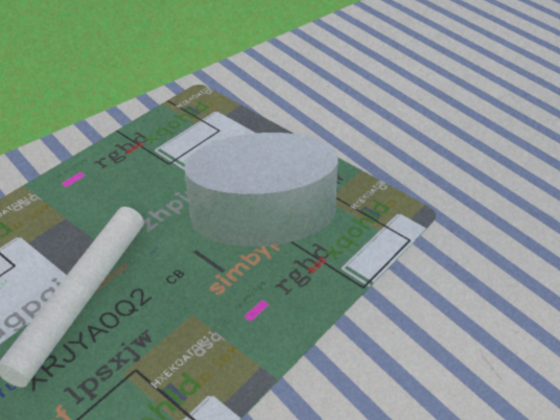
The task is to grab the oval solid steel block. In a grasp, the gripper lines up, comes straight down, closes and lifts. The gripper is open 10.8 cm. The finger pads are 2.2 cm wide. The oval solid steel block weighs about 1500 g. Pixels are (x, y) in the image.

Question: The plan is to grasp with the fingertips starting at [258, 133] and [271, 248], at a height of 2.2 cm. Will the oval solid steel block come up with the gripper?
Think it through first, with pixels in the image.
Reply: Way in: clear.
The fingers overlap it by 2.3 cm from their tips.
Width at the pads: 5.6 cm
Once gripped, the pads press on it head-on.
Weight: about 1500 g
Center of mass: [263, 188], 0.1 cm horizontally from the middle of where it's gripped
The pads can hold that.
Answer: Yes
